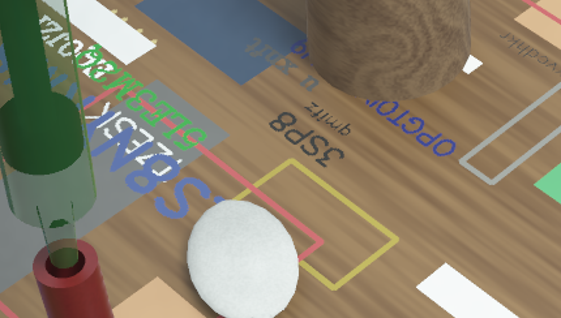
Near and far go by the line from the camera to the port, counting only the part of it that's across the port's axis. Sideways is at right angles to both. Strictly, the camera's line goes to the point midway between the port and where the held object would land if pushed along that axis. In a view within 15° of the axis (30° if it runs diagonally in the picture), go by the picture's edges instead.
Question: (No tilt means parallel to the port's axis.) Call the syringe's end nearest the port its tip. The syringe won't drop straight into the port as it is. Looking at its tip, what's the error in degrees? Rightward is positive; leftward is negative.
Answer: -3°
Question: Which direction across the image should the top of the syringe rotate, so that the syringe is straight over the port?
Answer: Left
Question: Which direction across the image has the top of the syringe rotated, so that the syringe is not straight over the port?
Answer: Right
